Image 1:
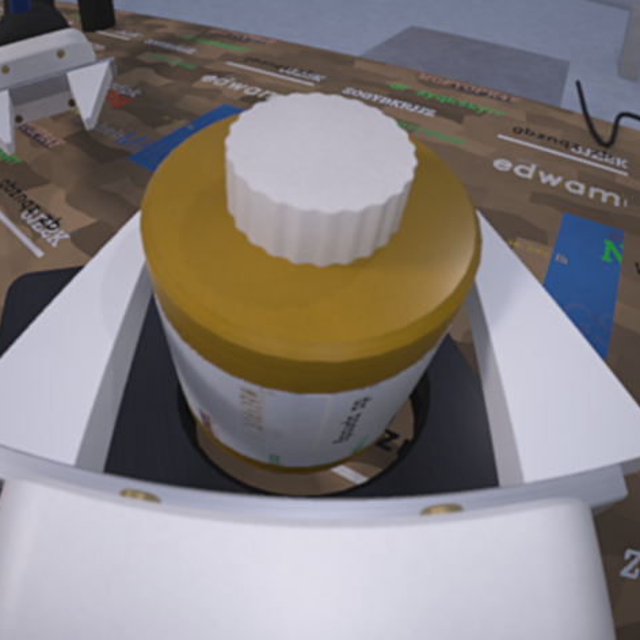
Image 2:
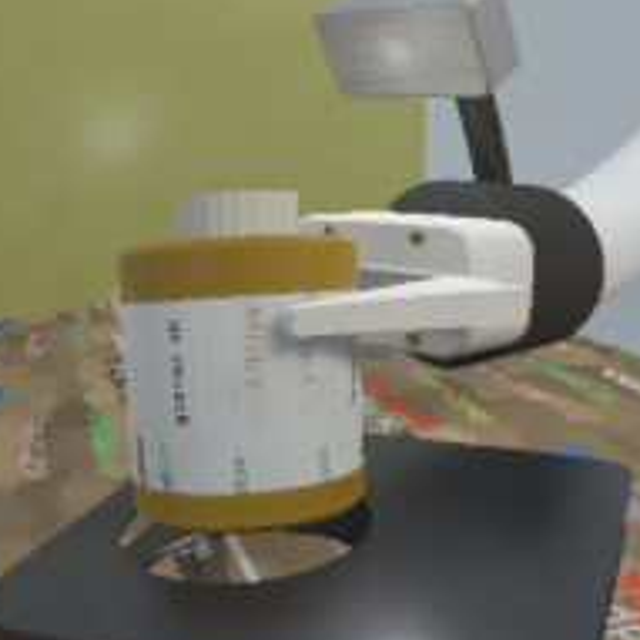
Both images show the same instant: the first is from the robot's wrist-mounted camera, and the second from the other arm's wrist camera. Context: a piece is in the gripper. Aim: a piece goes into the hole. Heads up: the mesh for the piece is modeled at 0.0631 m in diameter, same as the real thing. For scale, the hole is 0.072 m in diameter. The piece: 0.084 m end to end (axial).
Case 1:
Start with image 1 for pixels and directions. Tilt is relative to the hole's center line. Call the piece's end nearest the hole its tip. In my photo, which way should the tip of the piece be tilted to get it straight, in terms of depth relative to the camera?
Toward the camera
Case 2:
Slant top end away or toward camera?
away
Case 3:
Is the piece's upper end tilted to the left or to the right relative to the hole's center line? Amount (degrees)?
Right, 4.8°
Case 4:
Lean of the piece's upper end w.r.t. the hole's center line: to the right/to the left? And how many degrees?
Right, 4.8°
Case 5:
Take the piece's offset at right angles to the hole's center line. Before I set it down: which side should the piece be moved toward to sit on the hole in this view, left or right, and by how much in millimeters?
Right, 3 millimeters
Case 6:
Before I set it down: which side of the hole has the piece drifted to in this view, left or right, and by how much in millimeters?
Left, 3 millimeters
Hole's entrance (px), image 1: (303, 383)
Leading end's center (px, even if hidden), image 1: (293, 373)
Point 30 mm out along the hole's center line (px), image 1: (300, 322)
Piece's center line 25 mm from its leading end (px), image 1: (298, 331)
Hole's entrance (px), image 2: (245, 517)
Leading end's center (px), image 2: (250, 502)
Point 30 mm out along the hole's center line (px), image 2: (235, 417)
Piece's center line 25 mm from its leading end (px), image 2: (244, 414)
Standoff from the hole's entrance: 5 mm
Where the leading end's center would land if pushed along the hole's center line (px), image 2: (251, 520)
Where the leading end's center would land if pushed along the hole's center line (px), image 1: (293, 382)
